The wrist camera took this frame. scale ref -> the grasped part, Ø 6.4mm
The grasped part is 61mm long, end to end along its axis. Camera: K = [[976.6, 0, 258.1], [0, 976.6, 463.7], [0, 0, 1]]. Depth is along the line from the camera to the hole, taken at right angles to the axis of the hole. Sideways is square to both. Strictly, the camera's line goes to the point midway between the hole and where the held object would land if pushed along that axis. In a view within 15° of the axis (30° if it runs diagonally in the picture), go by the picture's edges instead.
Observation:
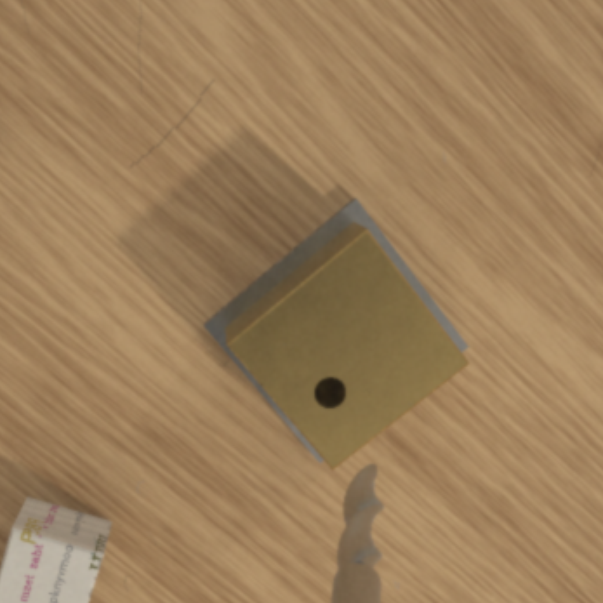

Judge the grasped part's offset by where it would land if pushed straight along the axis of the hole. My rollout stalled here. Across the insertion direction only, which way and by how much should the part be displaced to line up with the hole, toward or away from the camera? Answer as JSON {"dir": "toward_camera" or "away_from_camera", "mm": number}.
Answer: {"dir": "toward_camera", "mm": 4.2}
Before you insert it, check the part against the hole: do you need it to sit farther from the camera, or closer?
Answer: Closer
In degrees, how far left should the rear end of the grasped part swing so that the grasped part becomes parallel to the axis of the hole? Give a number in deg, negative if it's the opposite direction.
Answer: -11.6
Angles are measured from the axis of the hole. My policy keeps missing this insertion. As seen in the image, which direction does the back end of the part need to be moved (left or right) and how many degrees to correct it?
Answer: Right, 11.6 degrees
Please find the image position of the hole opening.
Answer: [330, 392]
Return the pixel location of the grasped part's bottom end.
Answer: [365, 479]
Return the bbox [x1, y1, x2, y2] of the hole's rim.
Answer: [314, 377, 346, 408]
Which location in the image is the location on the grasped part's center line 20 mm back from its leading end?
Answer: [361, 534]
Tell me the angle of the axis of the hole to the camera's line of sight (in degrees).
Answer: 15.6
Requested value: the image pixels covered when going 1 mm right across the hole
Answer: 4.9
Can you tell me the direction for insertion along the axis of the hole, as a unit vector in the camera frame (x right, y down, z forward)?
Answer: [-0.05, -0.31, 0.95]
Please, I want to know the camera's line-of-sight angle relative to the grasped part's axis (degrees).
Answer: 24.0
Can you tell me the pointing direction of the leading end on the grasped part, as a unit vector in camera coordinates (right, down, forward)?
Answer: [0.13, -0.39, 0.91]
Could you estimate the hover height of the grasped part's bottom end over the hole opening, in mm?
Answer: 42.2
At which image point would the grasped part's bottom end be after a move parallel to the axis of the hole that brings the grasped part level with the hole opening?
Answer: [334, 412]
